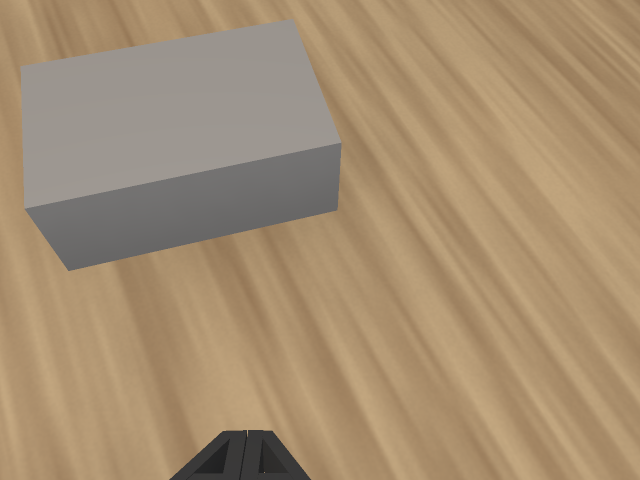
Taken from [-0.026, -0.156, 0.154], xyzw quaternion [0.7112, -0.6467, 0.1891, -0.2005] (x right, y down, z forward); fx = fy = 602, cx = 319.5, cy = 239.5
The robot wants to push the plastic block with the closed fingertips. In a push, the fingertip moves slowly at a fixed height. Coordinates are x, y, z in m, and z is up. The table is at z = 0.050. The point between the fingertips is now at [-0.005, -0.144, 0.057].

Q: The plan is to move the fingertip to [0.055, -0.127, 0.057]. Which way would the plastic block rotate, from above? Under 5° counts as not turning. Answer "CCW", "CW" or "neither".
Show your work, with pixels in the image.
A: The push goes from [248, 447] to [211, 147].
In the image, it goes mostly up.
The center of mass is at [184, 140]. Projected to the push's height, it's at [188, 153].
The push's line passes right of the center of mass.
Pushing up, right of the center of mass, turns it counterclockwise.
Answer: CCW

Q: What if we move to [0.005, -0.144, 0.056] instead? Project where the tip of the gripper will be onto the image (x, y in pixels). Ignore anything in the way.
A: [258, 385]
